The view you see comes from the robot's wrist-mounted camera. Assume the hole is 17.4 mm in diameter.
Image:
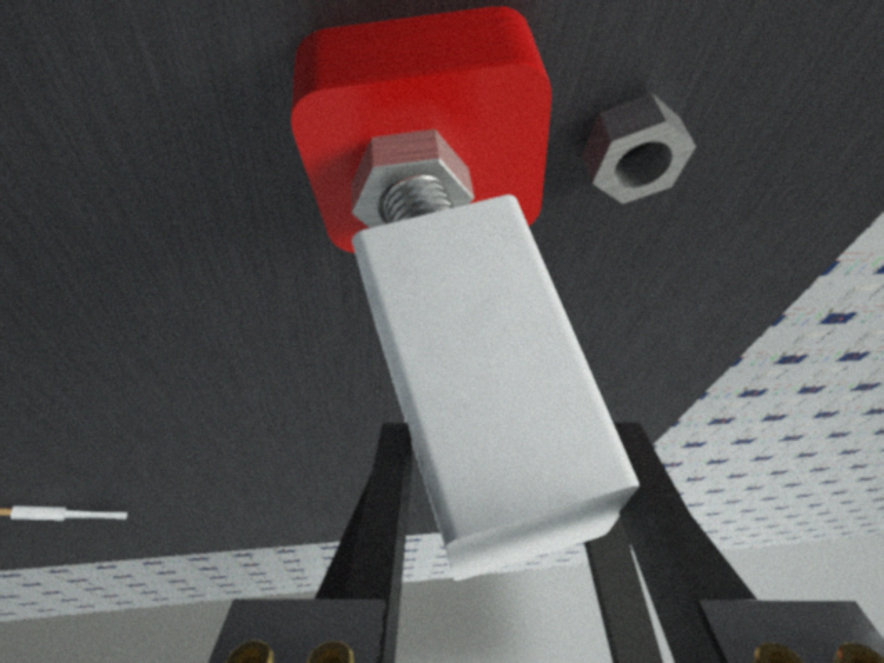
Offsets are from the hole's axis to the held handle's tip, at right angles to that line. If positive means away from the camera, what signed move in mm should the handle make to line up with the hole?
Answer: +3.9 mm

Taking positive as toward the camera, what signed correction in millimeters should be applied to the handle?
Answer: -3.9 mm

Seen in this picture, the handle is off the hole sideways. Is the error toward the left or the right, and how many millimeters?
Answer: Toward the right, 0.7 mm

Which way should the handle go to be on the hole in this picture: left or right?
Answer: left

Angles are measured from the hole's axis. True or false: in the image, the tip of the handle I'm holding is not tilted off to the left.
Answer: False
